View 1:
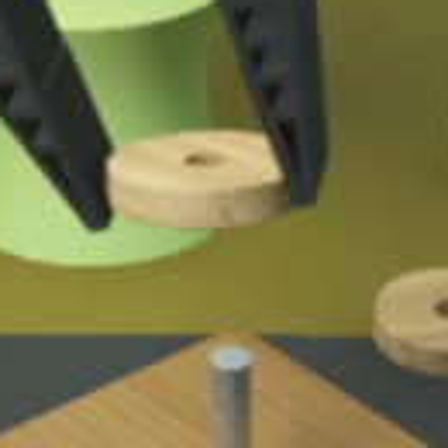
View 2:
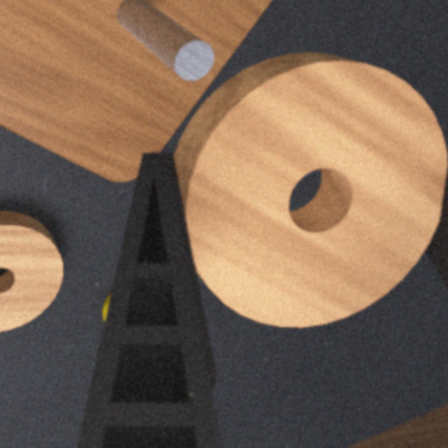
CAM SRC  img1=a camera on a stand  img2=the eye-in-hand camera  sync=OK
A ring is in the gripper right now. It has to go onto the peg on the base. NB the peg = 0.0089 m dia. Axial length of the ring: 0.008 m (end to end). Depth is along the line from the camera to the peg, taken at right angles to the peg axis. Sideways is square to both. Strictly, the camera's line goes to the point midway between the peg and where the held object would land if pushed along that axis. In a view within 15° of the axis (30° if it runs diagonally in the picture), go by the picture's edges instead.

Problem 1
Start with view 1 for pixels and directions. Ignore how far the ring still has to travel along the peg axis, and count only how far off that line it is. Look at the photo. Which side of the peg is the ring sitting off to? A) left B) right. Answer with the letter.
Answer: A
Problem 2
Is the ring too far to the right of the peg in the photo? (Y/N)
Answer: N
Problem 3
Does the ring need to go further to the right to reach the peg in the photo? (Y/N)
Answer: Y
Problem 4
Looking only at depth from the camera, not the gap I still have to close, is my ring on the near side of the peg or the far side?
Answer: It's on the near side.
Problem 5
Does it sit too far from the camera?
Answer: No.
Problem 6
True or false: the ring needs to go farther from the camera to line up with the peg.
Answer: True
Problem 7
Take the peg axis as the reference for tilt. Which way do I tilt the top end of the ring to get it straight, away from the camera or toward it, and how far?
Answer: Toward the camera, 11 degrees
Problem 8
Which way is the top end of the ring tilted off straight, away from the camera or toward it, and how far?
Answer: Away from the camera, 11 degrees
